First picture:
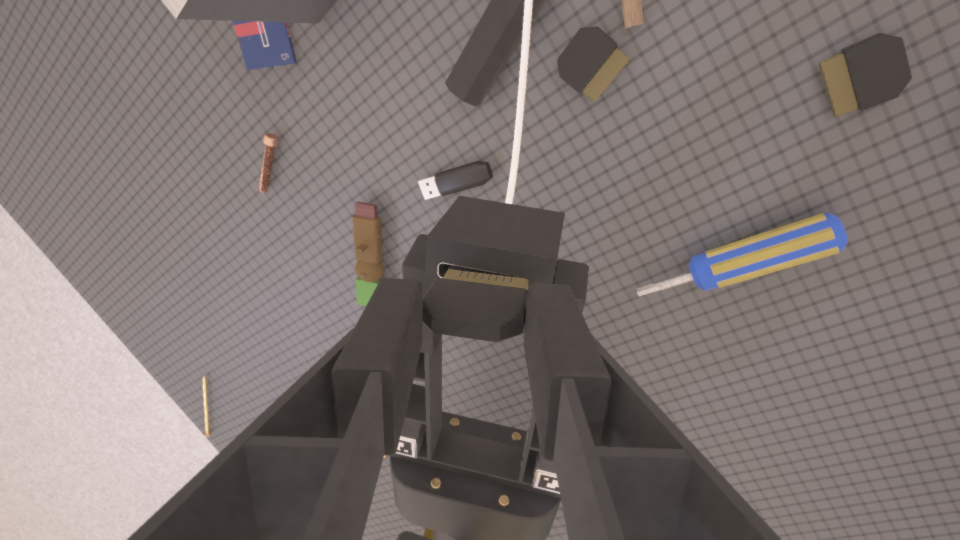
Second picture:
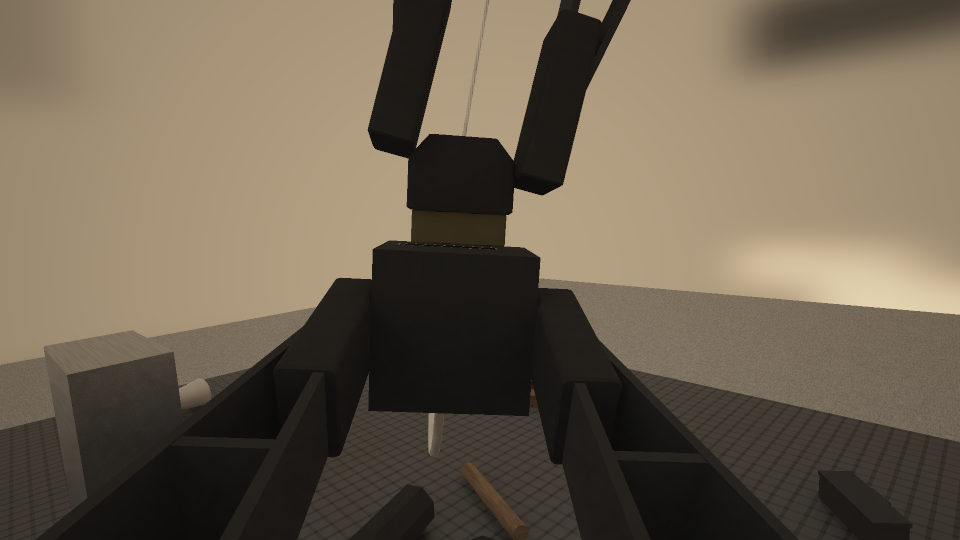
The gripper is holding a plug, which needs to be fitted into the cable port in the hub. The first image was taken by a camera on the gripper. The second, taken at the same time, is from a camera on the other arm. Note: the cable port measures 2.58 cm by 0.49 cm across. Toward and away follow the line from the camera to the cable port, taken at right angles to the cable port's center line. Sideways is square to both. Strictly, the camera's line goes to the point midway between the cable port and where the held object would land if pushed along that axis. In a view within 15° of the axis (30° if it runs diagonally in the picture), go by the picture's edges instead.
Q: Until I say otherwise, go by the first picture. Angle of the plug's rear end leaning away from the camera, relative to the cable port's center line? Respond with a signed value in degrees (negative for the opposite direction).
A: 0
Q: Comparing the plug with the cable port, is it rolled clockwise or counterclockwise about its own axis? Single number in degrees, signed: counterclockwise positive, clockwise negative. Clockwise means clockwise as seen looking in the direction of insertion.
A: 4
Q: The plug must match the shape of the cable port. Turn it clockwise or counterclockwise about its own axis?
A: clockwise
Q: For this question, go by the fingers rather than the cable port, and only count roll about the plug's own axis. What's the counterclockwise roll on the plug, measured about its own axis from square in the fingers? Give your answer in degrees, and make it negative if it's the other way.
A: 1
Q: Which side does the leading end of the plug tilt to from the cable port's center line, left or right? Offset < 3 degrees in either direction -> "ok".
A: ok
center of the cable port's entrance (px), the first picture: (479, 277)
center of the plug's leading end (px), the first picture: (487, 279)
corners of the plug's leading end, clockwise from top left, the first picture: (447, 268), (528, 278), (528, 290), (447, 280)
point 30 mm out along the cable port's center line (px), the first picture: (453, 331)
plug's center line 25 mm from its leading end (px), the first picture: (468, 324)
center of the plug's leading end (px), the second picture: (457, 243)
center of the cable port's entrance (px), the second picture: (448, 246)
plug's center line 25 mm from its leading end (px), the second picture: (462, 148)
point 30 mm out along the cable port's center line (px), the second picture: (453, 131)
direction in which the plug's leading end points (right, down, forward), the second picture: [-0.06, 0.99, 0.13]
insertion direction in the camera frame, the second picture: [-0.06, 0.99, 0.13]
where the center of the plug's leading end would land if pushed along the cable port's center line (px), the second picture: (457, 246)
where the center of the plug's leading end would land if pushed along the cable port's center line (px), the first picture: (487, 278)
